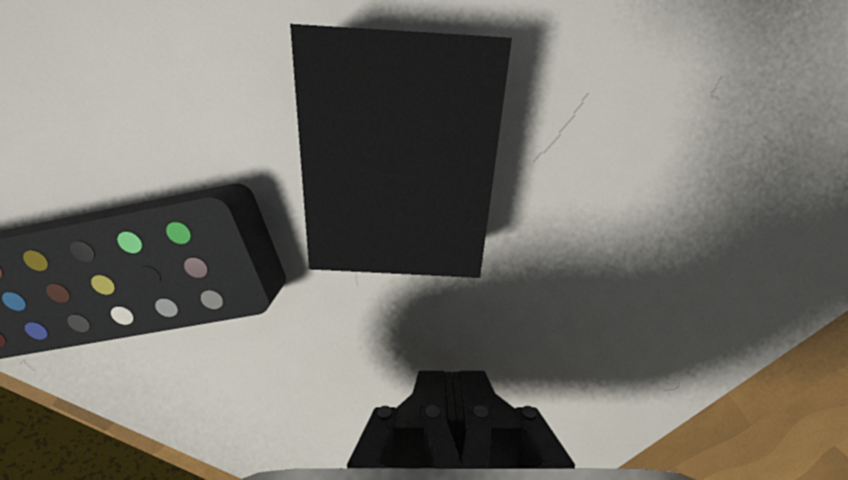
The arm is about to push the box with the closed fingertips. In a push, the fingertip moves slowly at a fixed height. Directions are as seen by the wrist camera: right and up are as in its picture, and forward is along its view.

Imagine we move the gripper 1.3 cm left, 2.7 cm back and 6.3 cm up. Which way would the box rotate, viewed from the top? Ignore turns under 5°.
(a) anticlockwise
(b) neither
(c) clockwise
b

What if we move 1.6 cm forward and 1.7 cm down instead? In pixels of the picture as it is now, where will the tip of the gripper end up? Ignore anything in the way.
[447, 415]

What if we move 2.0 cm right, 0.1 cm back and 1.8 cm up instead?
[503, 343]

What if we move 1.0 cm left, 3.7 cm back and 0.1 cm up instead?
[424, 444]
